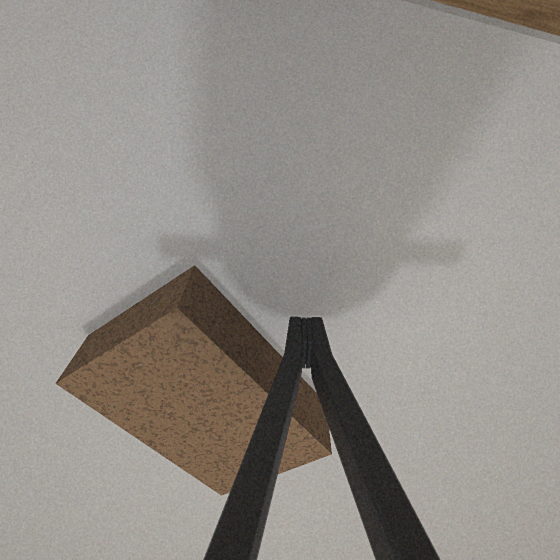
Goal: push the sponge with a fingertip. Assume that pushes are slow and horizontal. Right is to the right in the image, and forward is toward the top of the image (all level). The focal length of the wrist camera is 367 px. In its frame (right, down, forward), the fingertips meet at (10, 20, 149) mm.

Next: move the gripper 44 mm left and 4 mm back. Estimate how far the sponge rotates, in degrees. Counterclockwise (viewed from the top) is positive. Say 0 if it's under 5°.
20

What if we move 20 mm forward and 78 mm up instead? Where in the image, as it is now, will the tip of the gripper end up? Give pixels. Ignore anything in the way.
(325, 511)

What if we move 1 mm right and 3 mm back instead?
(306, 336)
